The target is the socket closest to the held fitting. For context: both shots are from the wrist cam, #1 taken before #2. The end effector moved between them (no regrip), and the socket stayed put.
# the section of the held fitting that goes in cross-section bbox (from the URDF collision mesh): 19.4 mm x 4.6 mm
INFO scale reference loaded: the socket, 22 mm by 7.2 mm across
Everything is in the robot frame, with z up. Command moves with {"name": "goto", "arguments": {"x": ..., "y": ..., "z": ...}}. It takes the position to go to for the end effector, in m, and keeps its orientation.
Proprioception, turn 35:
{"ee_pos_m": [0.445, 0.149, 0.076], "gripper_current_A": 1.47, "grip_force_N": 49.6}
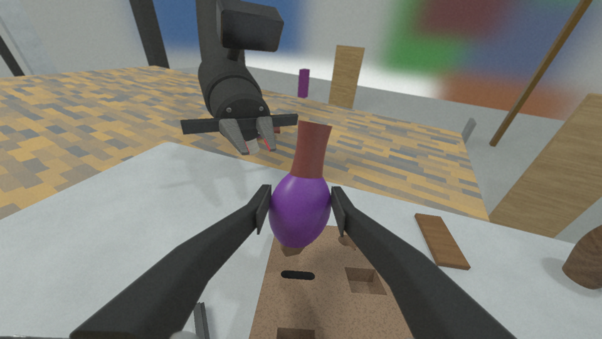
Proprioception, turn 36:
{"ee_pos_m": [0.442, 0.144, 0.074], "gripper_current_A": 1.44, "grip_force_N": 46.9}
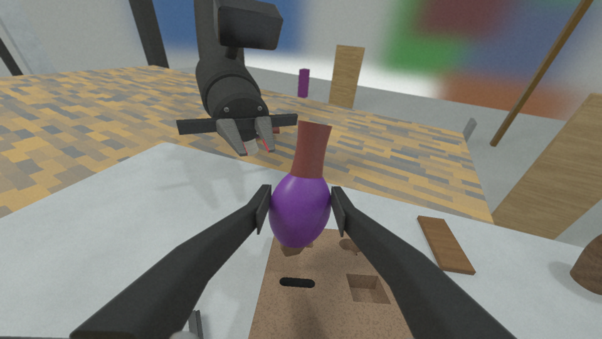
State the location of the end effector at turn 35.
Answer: [0.445, 0.149, 0.076]
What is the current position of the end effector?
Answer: [0.442, 0.144, 0.074]
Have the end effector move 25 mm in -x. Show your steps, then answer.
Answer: Now at [0.442, 0.144, 0.074]
Move by [-0.025, 0.000, 0.000]
x: 0.442 - 0.025 = 0.417
y: 0.144 + 0.000 = 0.144
z: 0.074 + 0.000 = 0.074
Final answer: {"name": "goto", "arguments": {"x": 0.417, "y": 0.144, "z": 0.074}}
